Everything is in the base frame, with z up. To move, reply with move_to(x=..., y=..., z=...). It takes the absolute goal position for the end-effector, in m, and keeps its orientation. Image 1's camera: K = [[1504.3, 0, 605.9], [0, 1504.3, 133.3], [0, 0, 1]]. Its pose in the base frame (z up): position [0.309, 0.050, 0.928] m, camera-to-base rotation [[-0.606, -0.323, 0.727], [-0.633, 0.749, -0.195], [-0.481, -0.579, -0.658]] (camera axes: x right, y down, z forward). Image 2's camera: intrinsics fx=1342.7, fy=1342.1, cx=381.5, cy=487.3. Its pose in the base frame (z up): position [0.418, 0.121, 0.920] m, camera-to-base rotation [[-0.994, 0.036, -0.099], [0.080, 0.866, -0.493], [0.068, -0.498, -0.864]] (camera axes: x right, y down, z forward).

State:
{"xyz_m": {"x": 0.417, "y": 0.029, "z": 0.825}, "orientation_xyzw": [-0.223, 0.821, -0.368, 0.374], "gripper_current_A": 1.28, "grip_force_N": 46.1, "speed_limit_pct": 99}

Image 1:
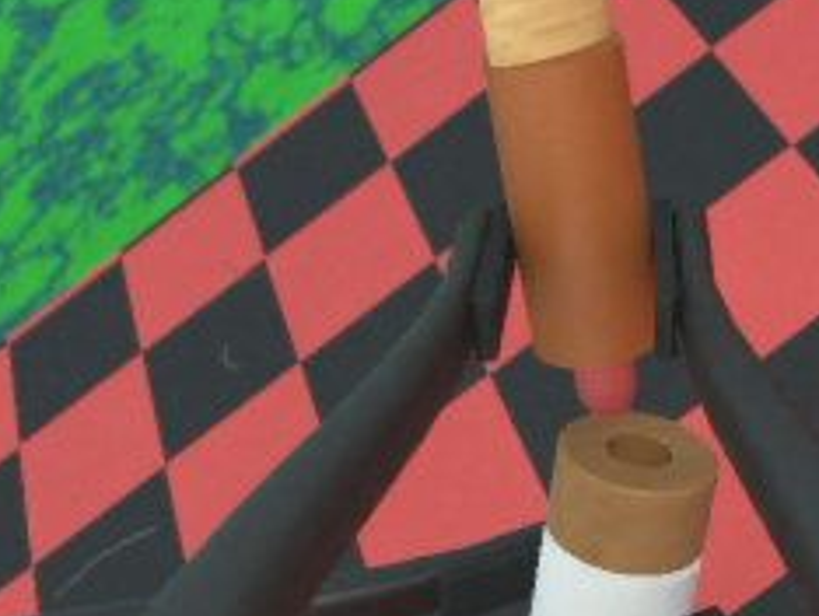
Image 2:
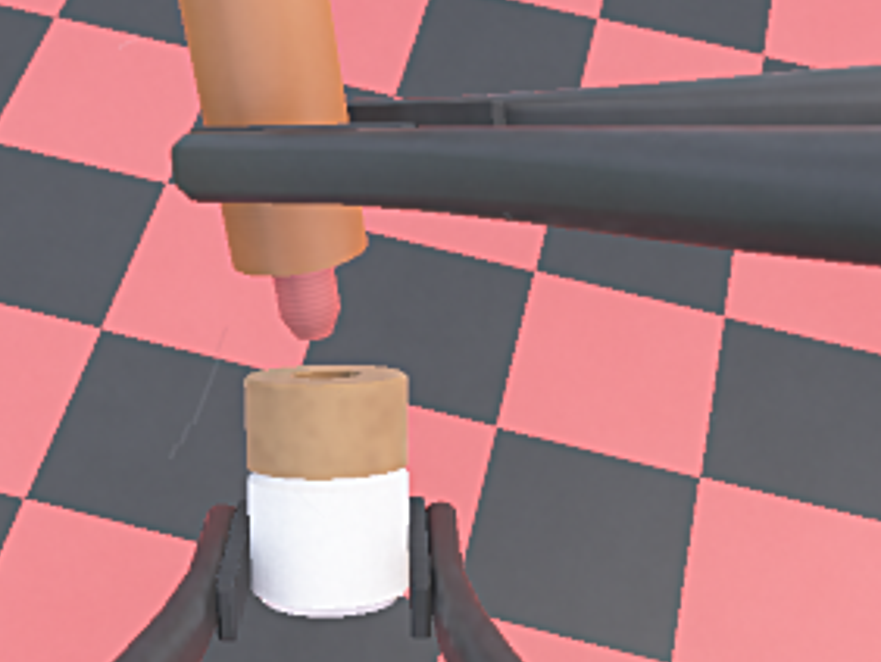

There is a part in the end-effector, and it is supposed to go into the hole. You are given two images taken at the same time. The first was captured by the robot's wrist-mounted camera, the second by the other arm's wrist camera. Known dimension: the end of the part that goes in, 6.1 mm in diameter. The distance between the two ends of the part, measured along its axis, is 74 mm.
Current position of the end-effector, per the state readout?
{"x": 0.417, "y": 0.029, "z": 0.825}
